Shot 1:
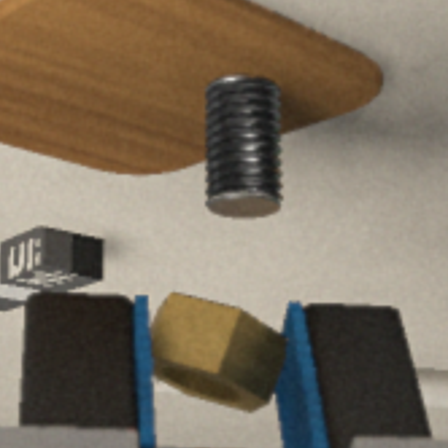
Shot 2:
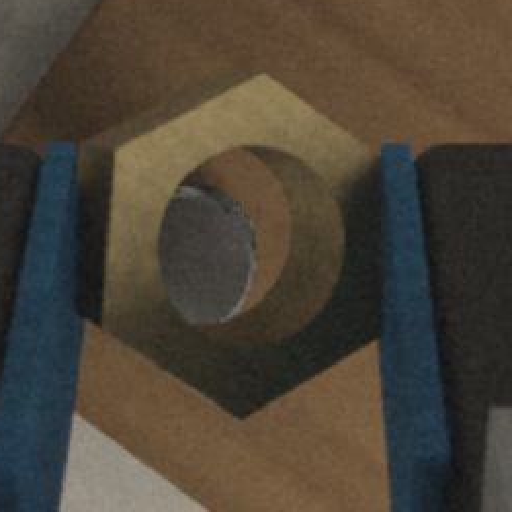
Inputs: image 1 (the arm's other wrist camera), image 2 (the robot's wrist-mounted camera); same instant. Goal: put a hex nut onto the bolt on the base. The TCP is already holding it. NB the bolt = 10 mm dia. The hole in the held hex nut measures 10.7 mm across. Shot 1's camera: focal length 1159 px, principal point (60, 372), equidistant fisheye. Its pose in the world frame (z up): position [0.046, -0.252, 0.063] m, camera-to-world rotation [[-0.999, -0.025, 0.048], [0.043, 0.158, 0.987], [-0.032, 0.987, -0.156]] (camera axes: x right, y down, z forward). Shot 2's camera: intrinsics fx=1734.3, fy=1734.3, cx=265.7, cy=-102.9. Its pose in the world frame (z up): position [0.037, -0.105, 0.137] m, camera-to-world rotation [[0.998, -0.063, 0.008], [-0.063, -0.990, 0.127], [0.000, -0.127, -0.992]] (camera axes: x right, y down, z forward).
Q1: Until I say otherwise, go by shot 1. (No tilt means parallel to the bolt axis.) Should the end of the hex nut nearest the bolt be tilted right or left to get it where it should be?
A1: left
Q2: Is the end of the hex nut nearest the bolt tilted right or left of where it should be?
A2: right
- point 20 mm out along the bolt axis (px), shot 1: (244, 365)
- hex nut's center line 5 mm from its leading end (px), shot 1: (210, 359)
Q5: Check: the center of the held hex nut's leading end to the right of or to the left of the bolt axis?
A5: left
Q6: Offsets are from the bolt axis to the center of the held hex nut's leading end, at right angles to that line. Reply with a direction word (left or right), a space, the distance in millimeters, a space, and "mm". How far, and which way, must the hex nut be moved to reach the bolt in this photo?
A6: right 2.5 mm
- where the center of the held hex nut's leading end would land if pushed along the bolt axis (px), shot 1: (224, 214)
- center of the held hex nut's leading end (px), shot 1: (223, 322)
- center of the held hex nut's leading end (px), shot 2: (205, 231)
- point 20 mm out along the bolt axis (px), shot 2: (163, 295)
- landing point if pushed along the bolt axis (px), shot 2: (212, 217)
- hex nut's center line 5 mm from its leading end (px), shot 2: (232, 239)
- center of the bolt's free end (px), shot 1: (244, 208)
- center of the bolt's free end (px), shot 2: (181, 265)
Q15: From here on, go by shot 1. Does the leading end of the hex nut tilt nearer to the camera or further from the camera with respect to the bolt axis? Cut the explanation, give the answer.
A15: further
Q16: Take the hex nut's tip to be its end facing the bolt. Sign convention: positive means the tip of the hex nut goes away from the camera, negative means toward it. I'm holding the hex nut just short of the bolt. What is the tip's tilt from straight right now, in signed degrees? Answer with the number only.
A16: 5
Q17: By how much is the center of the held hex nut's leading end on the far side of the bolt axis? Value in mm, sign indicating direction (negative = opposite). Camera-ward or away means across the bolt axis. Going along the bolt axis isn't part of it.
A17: +2.7
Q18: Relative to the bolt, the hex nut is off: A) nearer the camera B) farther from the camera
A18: B
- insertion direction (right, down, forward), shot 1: [0.03, -0.99, 0.16]
